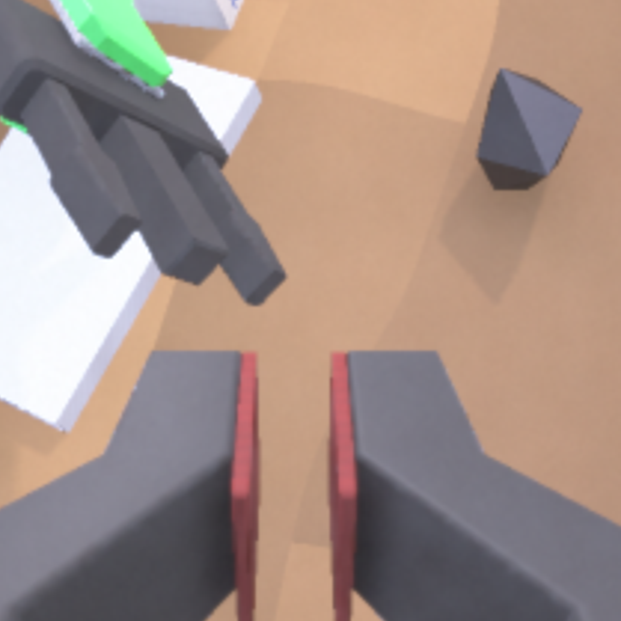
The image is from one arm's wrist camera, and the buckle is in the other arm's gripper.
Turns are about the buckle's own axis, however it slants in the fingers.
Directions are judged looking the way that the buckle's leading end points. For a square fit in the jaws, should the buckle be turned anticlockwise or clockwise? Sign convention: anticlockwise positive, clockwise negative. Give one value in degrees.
5

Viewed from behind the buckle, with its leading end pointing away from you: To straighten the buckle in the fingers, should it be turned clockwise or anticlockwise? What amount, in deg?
Anticlockwise, 5°
